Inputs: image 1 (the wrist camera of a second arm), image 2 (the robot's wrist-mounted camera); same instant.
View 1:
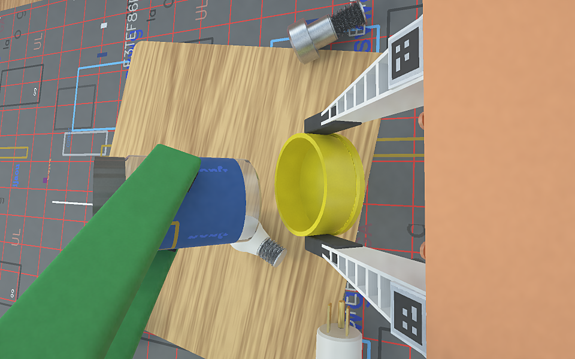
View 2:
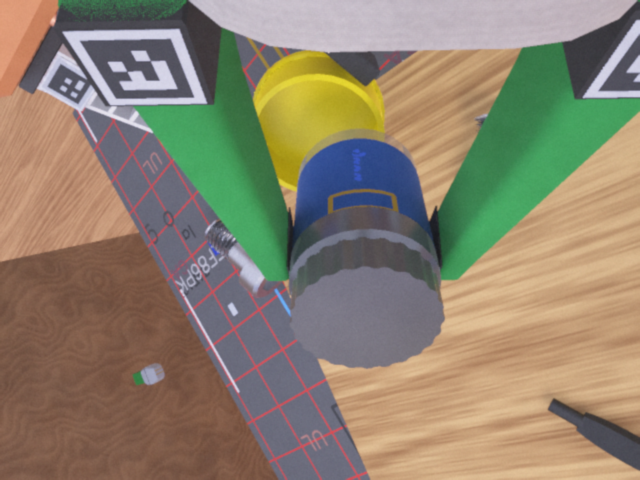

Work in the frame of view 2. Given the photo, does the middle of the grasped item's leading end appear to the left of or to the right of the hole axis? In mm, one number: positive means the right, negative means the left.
16.6
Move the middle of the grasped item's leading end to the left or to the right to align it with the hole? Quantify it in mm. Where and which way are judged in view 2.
Left, 16.6 mm
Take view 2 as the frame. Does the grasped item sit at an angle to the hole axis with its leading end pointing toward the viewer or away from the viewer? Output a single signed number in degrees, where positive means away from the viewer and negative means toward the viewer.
0.0
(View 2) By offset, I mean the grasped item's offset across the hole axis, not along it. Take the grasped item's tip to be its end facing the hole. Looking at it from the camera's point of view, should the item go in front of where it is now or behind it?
front
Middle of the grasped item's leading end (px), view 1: (246, 199)
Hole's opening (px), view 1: (297, 184)
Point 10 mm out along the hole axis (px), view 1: (281, 184)
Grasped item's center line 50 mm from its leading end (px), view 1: (152, 202)
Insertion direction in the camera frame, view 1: [0.88, 0.00, 0.48]
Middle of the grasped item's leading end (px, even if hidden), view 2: (357, 179)
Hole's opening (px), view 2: (316, 139)
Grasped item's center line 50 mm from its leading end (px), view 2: (362, 264)
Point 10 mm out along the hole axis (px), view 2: (316, 151)
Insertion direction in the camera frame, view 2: [0.02, -0.65, 0.76]
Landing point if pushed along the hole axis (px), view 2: (355, 147)
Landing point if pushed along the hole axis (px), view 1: (285, 198)
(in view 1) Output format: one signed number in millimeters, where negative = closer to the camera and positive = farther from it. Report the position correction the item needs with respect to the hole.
-15.0
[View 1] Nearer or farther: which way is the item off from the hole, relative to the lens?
Farther
